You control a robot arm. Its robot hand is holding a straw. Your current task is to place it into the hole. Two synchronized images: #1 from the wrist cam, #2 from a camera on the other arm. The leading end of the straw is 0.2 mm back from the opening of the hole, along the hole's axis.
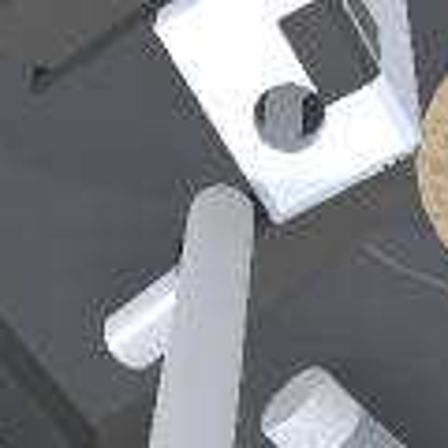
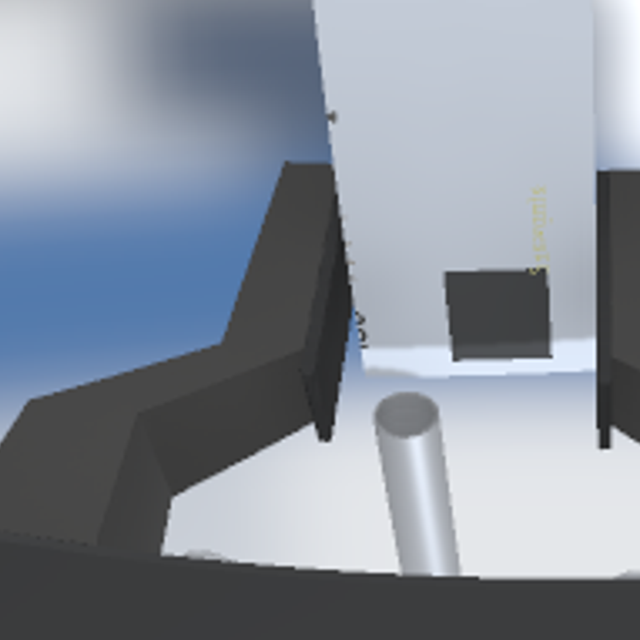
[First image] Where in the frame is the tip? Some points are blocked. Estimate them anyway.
(222, 215)
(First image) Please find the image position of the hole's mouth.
(289, 118)
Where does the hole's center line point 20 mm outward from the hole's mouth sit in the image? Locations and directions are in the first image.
(285, 187)
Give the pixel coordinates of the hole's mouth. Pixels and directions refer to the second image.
(463, 338)
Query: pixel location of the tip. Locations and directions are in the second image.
(406, 414)
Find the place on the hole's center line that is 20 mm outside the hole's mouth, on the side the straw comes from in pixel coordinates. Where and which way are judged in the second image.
(474, 447)
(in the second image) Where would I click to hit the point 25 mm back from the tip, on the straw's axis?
(426, 546)
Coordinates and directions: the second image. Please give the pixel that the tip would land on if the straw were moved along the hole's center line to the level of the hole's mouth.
(406, 413)
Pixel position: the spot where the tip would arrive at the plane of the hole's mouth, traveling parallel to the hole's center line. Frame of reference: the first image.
(222, 215)
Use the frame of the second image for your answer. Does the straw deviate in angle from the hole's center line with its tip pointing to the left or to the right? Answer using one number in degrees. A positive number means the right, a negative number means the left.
0
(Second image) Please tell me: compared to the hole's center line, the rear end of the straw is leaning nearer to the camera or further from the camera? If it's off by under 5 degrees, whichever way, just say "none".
none
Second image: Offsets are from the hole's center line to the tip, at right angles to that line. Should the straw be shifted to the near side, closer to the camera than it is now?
No
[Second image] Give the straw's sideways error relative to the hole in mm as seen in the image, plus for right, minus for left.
-7.7 mm
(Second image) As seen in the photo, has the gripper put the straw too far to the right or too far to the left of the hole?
It has put it too far to the left.
